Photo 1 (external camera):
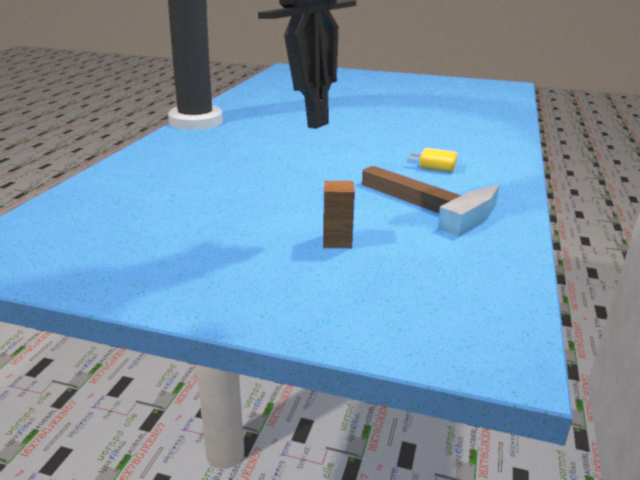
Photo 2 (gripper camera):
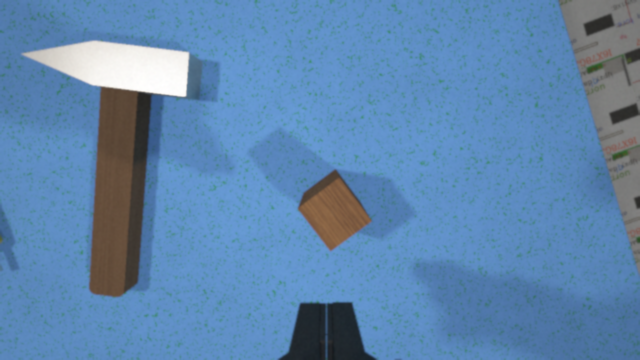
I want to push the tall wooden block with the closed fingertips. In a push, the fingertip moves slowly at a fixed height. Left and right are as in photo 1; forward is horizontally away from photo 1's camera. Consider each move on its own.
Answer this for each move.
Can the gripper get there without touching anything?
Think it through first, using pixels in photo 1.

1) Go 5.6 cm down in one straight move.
Path of the gripper's tip: (318, 125) to (317, 177)
Height above the table: 12.1 cm to 6.5 cm
Nothing is in the way.
Answer: Yes

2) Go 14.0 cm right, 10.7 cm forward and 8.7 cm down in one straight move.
Path of the gripper's tip: (318, 125) to (430, 169)
Height above the table: 12.1 cm to 3.4 cm
Nothing is in the way.
Answer: Yes
